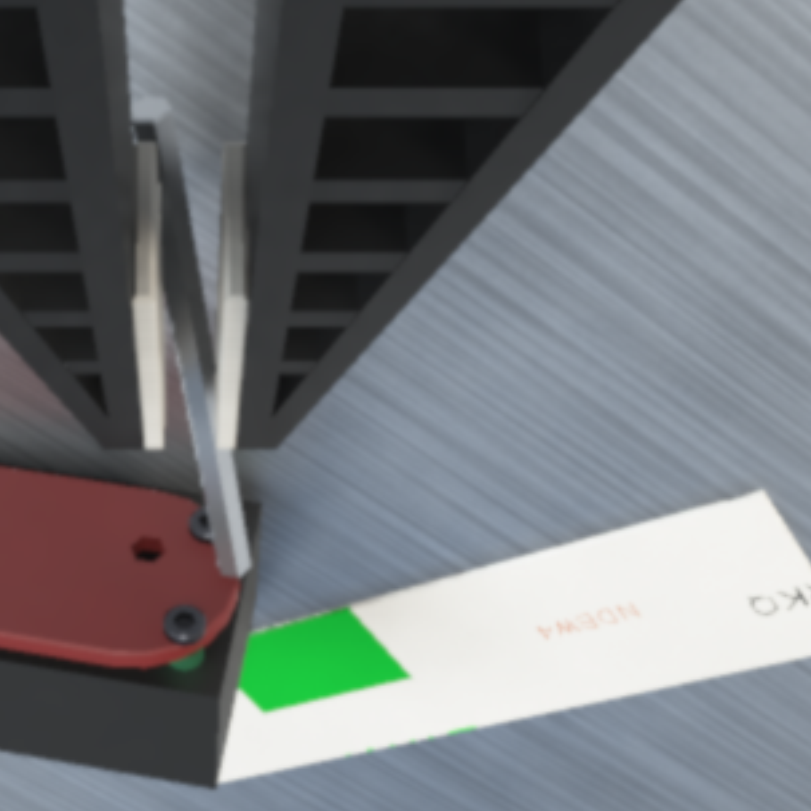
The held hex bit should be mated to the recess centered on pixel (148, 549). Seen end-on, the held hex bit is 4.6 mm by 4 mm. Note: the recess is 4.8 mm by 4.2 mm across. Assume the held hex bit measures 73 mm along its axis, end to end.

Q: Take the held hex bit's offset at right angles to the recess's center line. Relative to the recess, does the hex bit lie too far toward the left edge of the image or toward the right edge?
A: It lies too far toward the right edge.
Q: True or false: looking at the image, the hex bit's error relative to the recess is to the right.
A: True
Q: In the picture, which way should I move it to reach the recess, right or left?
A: left
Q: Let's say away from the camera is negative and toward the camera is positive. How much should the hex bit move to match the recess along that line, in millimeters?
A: -3.1 mm
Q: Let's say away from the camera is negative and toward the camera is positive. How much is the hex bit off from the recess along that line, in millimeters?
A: +3.1 mm
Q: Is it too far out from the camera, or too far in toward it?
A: Too far in toward the camera, 3.1 mm.
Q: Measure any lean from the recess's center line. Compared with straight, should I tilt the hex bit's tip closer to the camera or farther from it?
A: Closer to the camera.
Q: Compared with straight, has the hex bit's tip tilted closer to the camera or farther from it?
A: Farther from the camera.
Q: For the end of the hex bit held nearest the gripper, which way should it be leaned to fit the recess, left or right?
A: right
